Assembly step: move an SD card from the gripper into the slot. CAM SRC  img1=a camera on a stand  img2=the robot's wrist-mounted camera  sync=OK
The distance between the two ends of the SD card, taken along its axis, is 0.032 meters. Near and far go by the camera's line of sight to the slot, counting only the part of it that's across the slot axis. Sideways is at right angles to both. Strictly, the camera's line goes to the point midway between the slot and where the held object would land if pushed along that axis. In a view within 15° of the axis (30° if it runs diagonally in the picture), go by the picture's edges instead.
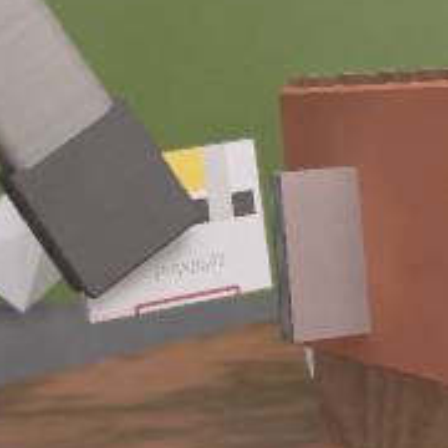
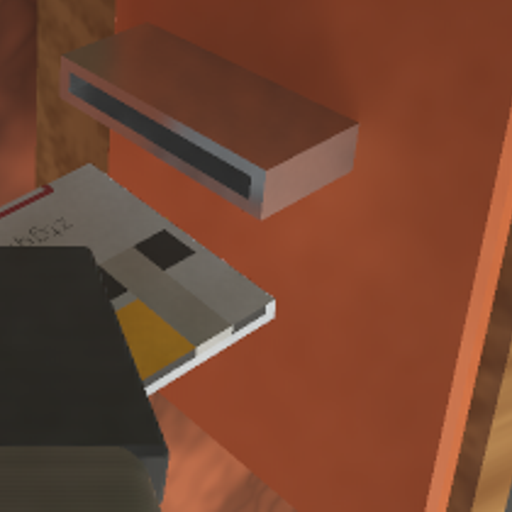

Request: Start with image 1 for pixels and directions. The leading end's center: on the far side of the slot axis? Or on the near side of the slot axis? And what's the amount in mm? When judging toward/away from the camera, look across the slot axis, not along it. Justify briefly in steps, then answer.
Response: Image 1: leading end at (260, 212), slot at (281, 257)
Image 2: leading end at (174, 231), slot at (151, 130)
Let g be the gap along the axis, d the offset away from image 1's camera, and s the offset downward in image 1
s ≈ -7.7 mm
In image 1 it looks 2.5 mm out along the axis: 0.93 g + 0.37 d = 2.5
In image 2 it looks 9.5 mm across the axis (down is positive): -0.78 d - 0.62 s = 9.5
Solving: g = 5.1 mm, d = -6.1 mm
=> Near side, 6.1 mm
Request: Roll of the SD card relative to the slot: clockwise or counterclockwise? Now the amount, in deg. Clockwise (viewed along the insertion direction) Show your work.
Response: Across its leading end, its midline runs from (250, 139) to (270, 286)
Matched to the slot, that would run from (250, 139) to (270, 286)
So it's rolled about 0°
=> 0°
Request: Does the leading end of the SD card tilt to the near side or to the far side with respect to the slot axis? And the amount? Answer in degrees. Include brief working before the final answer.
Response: Leading end at (260, 212)
10 mm back along its center line: (205, 222)
If it were straight, that would be at (202, 218)
The difference has a component of 1.6 px to the near side
At about 2.07 px/mm, that's 1.6 / 2.07 = 0.8 mm
Its tail end leans asin(0.8 / 10) = 5° that way, so its leading end points to the far side
=> Far side, 5°
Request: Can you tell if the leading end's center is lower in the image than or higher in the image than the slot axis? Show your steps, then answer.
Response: Leading end at (260, 212), slot at (281, 257)
Gap along the axis ≈ 5.1 mm
Pushed straight in, it lands at (289, 209)
Its miss has a component of 47.1 px toward the top of the picture
Scale that way ≈ 6.14 px/mm
Offset = 47.1 / 6.14 = 7.7 mm
=> Higher
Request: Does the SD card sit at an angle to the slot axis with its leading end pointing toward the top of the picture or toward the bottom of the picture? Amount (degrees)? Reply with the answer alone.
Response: Up, 3°
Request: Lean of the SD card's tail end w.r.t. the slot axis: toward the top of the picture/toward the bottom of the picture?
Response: Down
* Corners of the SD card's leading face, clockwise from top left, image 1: (248, 139), (253, 139), (273, 286), (267, 285)
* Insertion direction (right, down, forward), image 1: [0.93, -0.05, 0.36]
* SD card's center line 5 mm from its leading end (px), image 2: (135, 253)
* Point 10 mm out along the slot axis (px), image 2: (79, 162)
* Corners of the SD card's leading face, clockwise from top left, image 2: (91, 162), (277, 298), (276, 316), (92, 178)
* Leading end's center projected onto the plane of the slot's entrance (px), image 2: (210, 212)
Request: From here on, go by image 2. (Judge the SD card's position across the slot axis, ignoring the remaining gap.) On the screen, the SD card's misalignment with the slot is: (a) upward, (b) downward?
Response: (b) downward
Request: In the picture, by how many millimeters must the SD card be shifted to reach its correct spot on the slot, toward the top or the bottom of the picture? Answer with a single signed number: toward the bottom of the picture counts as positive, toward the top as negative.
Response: -9.6 mm
